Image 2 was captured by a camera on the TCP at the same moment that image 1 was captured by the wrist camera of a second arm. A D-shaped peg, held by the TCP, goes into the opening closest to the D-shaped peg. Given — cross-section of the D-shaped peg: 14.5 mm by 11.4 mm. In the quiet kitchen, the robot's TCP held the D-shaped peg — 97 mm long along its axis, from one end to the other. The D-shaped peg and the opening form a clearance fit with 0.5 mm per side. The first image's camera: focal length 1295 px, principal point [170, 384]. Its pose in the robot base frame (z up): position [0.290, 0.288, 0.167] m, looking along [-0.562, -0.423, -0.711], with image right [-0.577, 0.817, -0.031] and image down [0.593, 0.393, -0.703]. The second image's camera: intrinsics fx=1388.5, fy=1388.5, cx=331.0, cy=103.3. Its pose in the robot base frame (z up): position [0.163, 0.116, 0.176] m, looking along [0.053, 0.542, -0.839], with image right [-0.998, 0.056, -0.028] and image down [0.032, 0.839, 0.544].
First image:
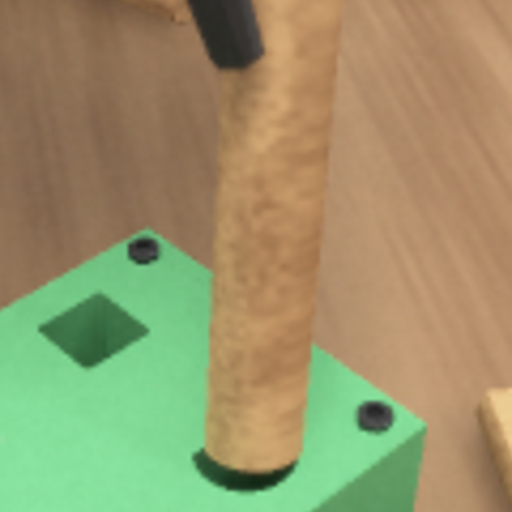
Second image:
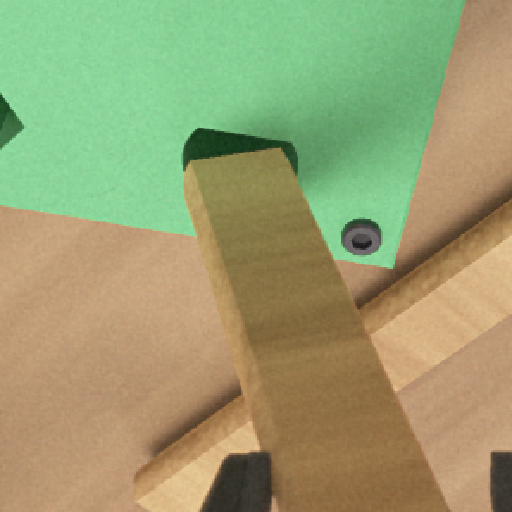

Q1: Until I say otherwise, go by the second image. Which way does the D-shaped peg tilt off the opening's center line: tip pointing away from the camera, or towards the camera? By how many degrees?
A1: Away, 10°
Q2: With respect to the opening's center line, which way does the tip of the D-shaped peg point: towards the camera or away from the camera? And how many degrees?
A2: Away, 10°
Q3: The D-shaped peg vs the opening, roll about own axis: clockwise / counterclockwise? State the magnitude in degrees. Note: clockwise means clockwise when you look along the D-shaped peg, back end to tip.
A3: Counterclockwise, 12°
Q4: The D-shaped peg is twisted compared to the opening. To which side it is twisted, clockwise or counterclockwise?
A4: Counterclockwise
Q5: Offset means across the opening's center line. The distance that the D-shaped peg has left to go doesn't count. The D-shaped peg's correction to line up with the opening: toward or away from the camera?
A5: Toward
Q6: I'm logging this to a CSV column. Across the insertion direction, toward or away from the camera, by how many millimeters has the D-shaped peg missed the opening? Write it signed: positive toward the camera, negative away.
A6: -1.3
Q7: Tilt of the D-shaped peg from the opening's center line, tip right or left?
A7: Left
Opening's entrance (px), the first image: [245, 451]
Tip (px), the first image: [251, 446]
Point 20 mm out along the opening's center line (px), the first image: [246, 351]
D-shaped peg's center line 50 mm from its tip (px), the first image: [275, 101]
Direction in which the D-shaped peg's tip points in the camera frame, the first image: [-0.03, 0.88, 0.48]
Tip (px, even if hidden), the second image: [237, 180]
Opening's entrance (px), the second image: [240, 163]
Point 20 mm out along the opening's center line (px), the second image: [226, 259]
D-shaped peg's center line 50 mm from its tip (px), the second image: [324, 410]
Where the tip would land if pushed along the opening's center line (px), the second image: [238, 170]
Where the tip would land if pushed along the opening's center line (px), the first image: [251, 456]
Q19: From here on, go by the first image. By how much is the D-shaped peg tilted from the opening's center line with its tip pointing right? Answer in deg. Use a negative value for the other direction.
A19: -2
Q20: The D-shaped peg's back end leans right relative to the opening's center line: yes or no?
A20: Yes
